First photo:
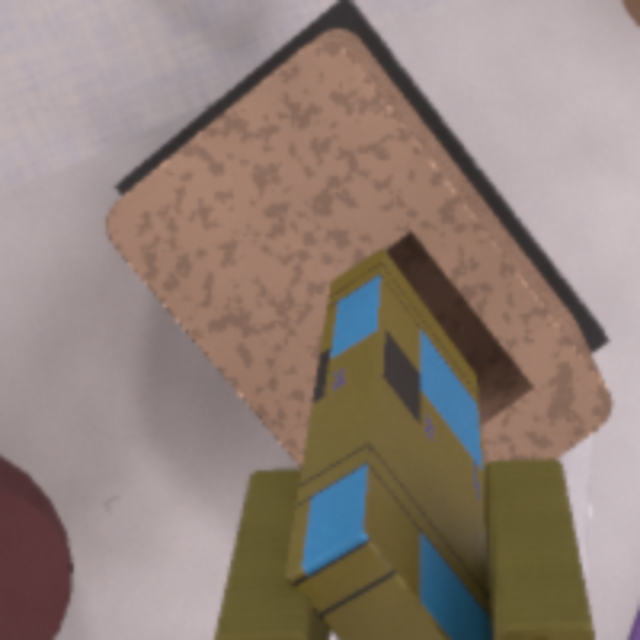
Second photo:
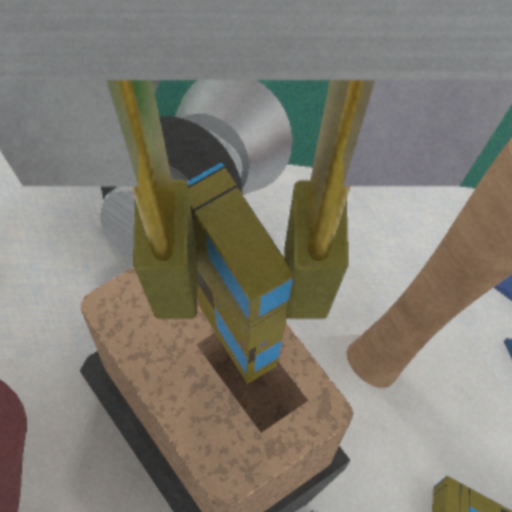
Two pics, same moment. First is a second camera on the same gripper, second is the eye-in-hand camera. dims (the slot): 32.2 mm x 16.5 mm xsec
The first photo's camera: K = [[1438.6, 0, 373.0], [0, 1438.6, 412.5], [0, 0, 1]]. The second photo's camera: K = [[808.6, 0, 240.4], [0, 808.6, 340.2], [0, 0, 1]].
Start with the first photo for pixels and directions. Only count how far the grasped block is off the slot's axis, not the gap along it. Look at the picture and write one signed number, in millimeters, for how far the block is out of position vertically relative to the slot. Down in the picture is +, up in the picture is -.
-5.3 mm

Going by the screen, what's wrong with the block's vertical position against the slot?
It's high

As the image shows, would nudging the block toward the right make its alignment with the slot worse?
No

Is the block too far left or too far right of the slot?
left

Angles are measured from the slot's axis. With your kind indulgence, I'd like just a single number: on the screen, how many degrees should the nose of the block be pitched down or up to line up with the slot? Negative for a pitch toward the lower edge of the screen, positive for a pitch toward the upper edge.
-9°

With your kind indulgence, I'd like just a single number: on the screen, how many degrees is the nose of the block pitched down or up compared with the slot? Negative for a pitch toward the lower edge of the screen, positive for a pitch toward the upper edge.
+9°

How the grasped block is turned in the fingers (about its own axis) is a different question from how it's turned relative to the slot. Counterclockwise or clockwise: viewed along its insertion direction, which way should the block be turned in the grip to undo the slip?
It should be turned clockwise in the grip.

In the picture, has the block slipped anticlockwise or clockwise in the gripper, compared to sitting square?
anticlockwise

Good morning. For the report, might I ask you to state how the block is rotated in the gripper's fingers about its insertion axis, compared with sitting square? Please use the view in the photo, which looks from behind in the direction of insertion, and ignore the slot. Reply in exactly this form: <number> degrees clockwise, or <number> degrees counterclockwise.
32 degrees counterclockwise

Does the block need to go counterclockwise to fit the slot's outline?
Yes

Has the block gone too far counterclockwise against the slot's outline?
No
